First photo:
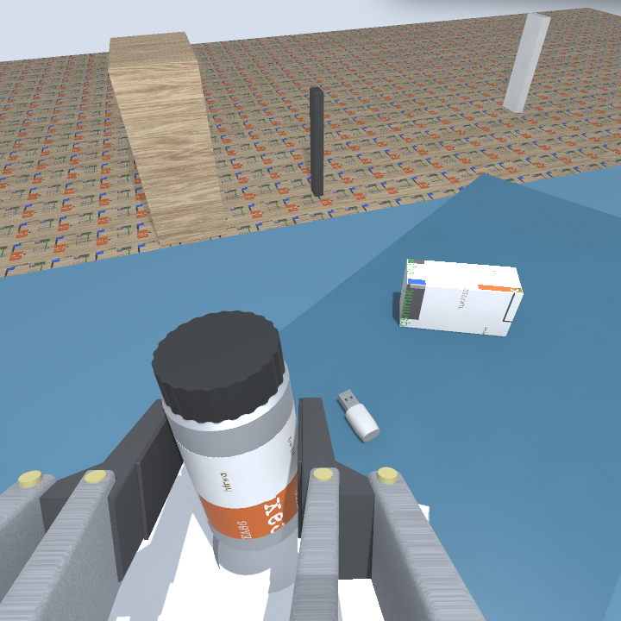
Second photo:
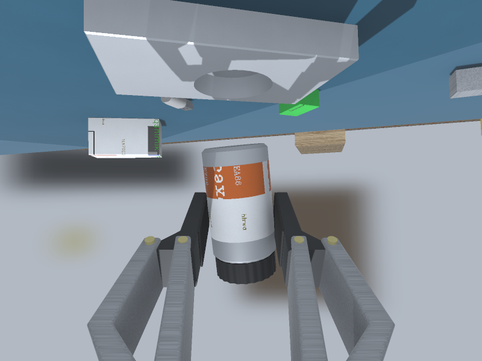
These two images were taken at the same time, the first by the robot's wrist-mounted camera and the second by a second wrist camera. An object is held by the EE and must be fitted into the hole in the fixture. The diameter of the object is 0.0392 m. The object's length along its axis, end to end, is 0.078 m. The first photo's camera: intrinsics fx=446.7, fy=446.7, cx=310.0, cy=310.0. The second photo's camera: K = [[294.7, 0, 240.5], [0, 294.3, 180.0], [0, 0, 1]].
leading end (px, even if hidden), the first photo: (258, 503)
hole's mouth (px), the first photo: (266, 533)
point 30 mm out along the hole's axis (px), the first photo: (259, 505)
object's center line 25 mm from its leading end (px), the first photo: (247, 462)
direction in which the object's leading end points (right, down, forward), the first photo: [0.09, 0.83, 0.55]
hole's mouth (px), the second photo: (233, 86)
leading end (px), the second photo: (234, 146)
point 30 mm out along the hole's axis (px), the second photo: (234, 135)
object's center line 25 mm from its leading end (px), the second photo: (238, 187)
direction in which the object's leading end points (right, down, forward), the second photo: [-0.10, -0.99, -0.14]
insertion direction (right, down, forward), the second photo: [-0.02, -1.00, 0.04]
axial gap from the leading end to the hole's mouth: 36.8 mm
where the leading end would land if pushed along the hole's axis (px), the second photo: (232, 84)
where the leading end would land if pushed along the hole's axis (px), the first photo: (266, 538)
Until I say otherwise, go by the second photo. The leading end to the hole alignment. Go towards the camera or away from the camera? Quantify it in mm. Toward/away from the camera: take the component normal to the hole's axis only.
2.1 mm away
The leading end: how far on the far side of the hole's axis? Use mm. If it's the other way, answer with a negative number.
-2.1
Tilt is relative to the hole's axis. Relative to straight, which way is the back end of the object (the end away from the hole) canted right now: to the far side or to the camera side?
Far side
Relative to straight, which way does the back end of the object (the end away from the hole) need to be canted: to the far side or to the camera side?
Camera side
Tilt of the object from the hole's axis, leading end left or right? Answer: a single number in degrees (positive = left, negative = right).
5
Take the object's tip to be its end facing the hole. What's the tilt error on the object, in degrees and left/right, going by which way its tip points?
5° left
